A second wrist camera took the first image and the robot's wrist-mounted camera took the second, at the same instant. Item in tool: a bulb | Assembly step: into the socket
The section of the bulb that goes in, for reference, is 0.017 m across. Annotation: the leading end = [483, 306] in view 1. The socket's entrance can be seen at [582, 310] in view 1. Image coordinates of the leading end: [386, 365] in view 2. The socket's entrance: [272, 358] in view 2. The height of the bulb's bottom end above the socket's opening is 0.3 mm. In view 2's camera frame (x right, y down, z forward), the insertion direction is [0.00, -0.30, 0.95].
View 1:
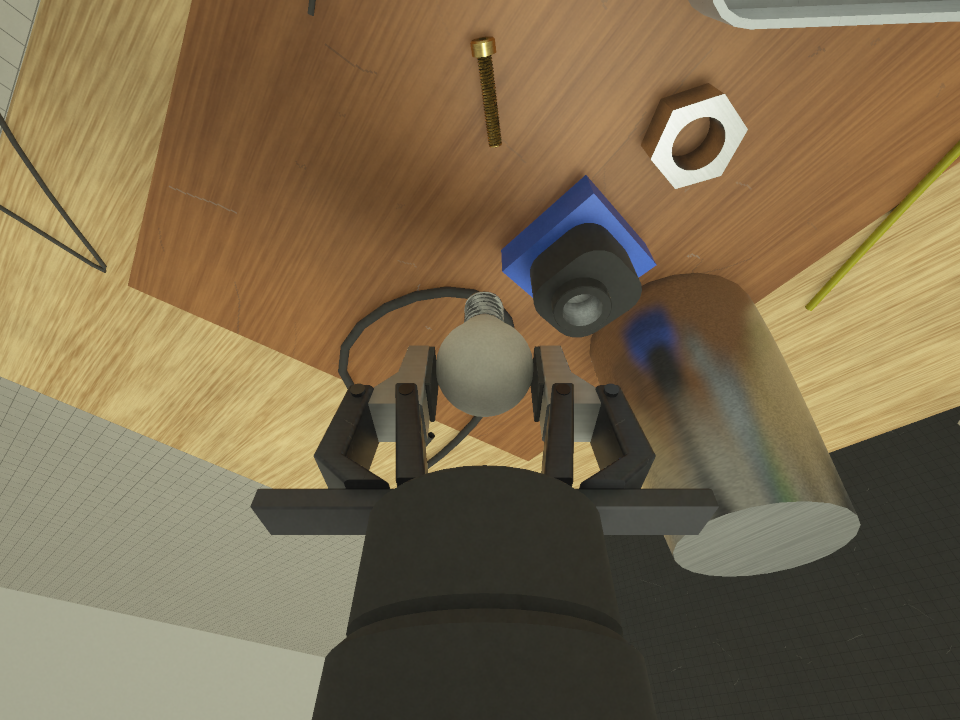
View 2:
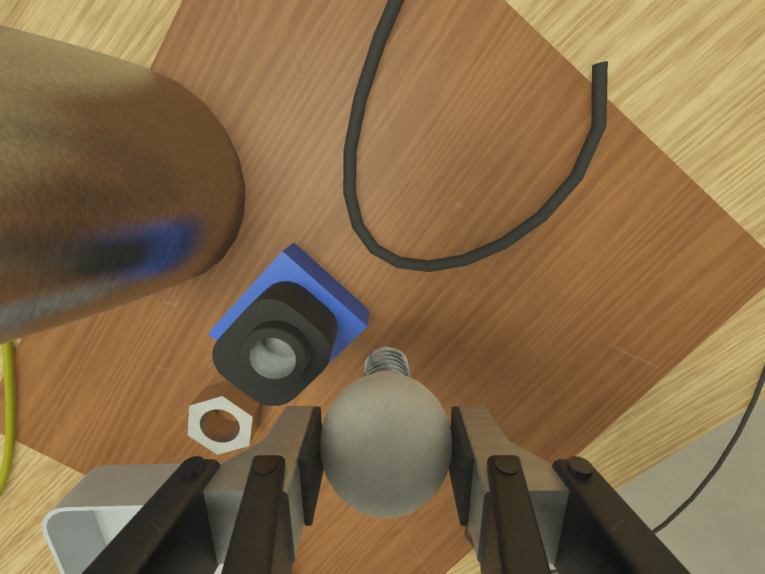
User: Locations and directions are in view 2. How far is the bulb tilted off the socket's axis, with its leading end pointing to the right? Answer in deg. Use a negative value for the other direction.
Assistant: 0.0
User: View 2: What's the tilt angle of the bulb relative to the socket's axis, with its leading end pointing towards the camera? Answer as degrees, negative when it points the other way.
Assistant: +1.4
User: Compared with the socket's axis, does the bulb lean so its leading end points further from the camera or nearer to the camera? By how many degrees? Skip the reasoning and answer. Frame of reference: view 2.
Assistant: 1.4° nearer
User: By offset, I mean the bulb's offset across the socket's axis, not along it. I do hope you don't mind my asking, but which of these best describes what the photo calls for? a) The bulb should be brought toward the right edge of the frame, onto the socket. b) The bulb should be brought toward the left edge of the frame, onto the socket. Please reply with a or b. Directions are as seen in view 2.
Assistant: b
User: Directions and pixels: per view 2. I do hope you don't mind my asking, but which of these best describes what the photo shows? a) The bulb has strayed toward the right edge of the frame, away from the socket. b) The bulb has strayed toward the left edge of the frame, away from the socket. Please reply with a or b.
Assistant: a
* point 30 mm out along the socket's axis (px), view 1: [594, 358]
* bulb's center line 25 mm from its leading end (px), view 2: [386, 408]
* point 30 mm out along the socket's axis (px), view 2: [241, 409]
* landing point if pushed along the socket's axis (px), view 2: [386, 364]
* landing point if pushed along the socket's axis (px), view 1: [483, 305]
